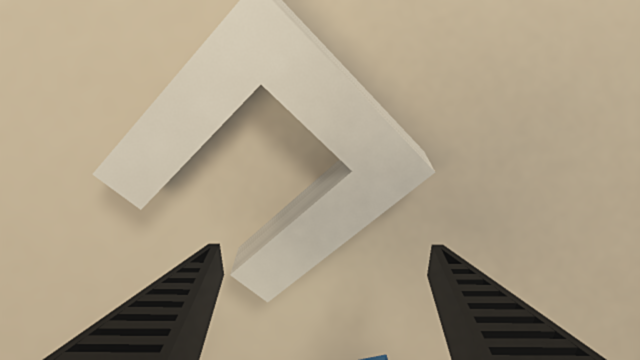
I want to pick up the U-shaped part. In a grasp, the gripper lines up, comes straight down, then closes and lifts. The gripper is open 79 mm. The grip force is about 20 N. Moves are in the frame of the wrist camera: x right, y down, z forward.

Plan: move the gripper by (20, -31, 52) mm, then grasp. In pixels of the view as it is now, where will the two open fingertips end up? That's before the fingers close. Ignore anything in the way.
(286, 178) and (441, 178)

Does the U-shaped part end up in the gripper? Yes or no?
Yes

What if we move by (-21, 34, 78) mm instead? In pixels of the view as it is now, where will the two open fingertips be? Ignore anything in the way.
(217, 292) and (355, 293)

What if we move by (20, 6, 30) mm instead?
(281, 259) and (454, 260)
